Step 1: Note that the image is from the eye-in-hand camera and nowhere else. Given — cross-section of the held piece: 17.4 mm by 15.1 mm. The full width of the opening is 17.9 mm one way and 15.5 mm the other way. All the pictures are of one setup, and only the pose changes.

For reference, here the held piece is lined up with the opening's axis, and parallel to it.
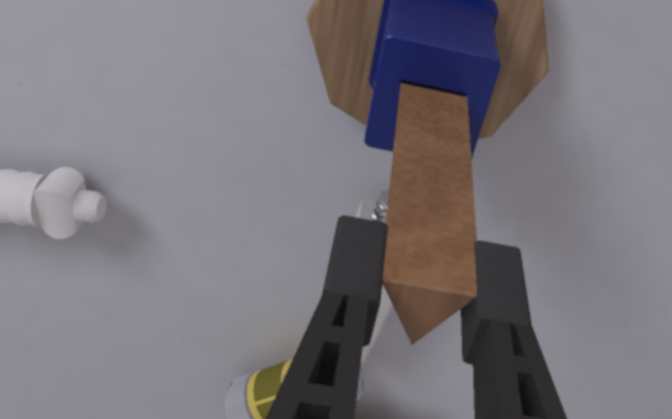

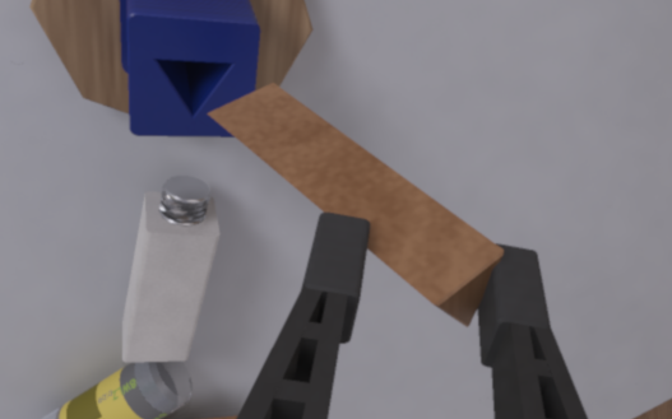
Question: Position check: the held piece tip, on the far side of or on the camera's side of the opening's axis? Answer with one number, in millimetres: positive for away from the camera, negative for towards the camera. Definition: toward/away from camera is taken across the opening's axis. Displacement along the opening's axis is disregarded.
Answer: 0.3

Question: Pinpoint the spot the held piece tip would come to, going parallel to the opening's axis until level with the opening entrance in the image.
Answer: (234, 76)

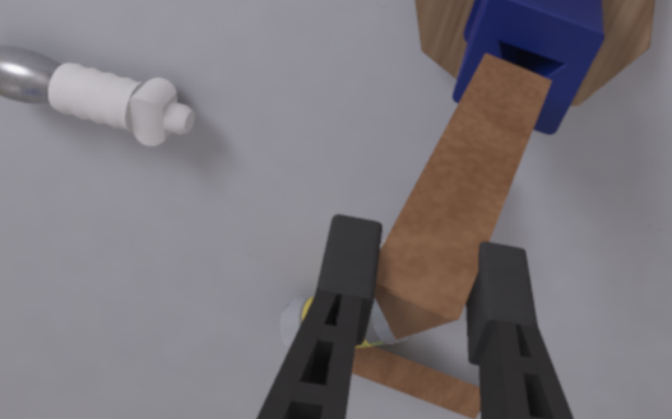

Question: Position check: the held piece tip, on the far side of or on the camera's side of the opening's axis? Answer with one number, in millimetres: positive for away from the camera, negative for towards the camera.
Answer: -0.4

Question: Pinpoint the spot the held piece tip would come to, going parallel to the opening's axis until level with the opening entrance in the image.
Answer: (515, 67)

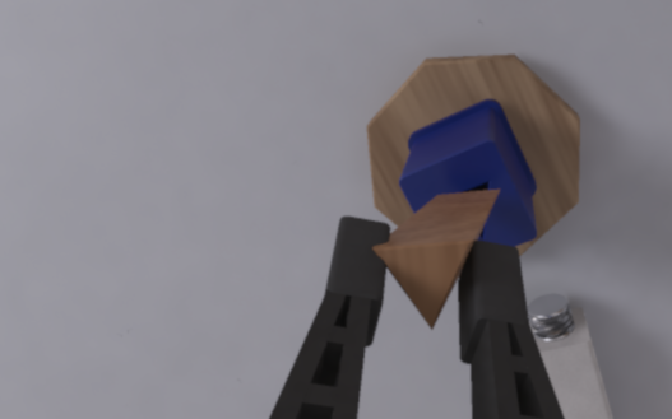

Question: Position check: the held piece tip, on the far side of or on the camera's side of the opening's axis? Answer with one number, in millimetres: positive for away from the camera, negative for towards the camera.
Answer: -2.9

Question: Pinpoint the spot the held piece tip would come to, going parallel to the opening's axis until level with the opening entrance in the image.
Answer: (471, 199)

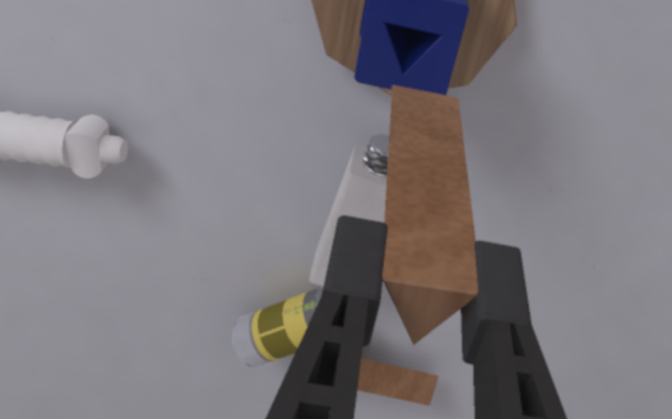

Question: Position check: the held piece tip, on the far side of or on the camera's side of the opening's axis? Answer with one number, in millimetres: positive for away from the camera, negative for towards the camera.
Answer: 0.6

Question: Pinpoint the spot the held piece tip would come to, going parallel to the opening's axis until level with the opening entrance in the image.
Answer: (424, 48)

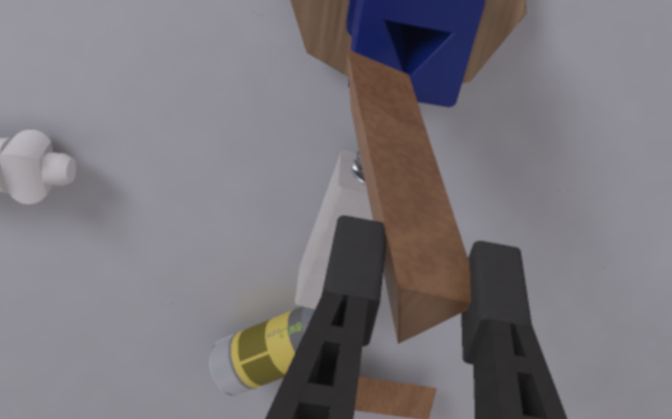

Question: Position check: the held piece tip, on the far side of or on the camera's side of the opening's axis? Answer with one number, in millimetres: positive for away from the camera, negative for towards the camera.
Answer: 3.9

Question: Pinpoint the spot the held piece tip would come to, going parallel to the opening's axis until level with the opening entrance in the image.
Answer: (369, 60)

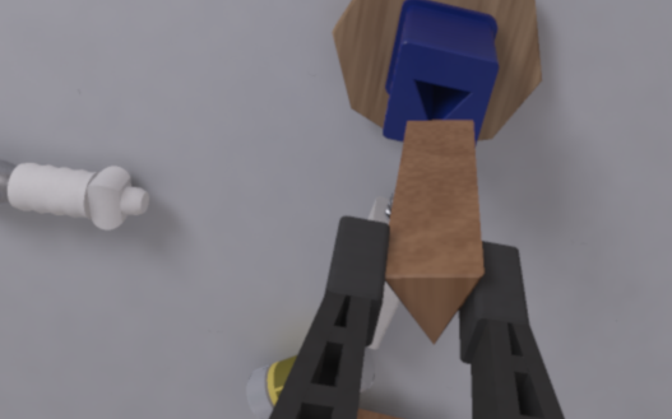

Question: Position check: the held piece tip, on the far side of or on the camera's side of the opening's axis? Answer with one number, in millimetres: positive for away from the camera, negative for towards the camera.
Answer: -2.8

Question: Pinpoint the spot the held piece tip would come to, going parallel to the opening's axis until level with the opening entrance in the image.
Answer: (441, 93)
